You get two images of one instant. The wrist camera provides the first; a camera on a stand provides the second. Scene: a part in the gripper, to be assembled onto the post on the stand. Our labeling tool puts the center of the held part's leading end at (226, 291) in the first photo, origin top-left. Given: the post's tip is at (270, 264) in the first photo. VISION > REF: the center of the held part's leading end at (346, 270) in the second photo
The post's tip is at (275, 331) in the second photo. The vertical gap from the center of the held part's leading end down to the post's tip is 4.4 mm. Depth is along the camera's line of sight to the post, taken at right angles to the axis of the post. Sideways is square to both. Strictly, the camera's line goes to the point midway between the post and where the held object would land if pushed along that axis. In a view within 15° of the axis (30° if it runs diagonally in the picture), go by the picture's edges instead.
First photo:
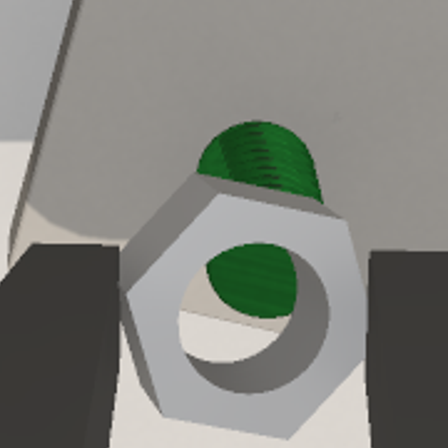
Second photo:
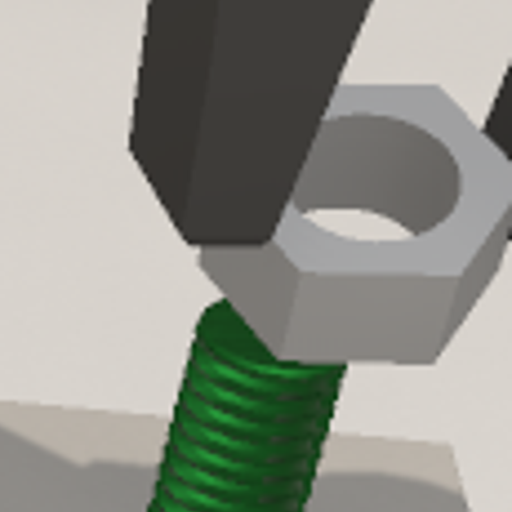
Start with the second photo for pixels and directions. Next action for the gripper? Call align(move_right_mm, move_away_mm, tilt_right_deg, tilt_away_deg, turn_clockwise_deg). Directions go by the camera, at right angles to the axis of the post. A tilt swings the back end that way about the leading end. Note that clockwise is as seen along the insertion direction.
align(-3.2, -1.7, 1, 18, 0)
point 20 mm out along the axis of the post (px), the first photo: (294, 403)
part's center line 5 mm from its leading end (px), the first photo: (242, 307)
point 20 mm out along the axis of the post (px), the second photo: (352, 51)
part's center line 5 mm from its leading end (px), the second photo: (360, 216)
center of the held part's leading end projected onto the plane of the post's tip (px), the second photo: (329, 329)
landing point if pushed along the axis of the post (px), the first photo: (222, 263)
